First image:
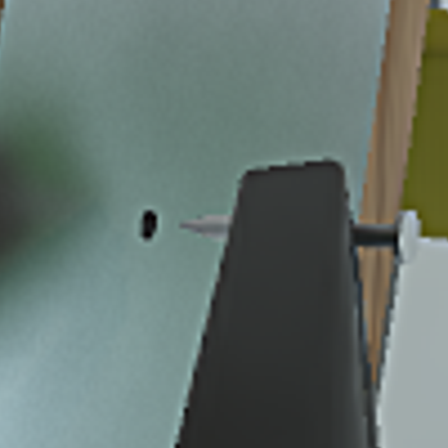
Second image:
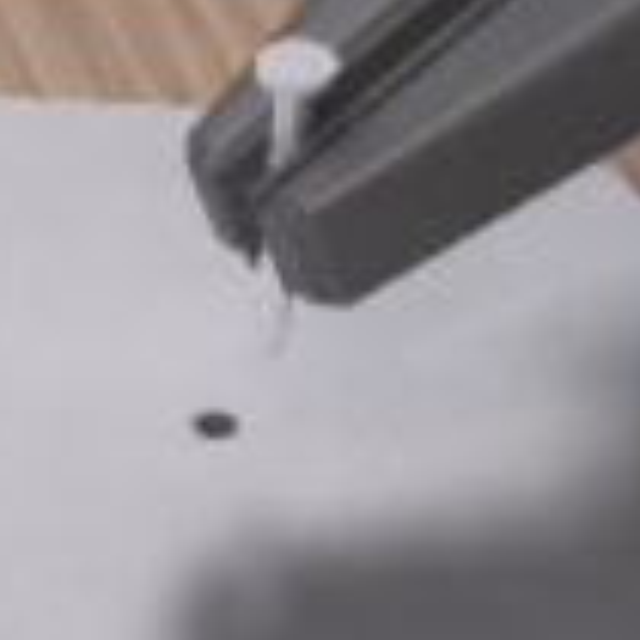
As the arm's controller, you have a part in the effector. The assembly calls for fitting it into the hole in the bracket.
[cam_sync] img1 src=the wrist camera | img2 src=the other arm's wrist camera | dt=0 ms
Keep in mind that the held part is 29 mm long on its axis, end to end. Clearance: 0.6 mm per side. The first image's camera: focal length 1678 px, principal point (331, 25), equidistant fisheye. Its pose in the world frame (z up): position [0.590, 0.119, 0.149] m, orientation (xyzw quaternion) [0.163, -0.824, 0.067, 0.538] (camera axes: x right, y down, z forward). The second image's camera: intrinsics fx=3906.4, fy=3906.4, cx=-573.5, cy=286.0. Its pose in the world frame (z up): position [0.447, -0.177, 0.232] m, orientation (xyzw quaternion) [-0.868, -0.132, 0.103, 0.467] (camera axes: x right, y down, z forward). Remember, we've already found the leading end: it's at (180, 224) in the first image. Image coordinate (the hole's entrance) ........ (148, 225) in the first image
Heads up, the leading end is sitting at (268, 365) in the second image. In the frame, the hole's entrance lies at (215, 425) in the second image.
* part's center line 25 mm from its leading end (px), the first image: (374, 235)
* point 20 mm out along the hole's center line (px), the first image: (295, 245)
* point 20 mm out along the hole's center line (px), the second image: (229, 217)
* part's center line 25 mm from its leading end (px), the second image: (292, 109)
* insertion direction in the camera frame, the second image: [0.05, 0.84, 0.54]
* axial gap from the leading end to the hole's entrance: 6.5 mm
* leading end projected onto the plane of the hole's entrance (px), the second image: (263, 431)
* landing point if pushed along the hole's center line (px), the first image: (133, 218)
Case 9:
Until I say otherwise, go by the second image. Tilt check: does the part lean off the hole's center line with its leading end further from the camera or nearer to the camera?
further
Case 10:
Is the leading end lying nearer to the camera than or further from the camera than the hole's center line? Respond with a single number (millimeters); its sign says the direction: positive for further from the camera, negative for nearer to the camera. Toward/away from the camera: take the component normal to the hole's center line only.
-0.4
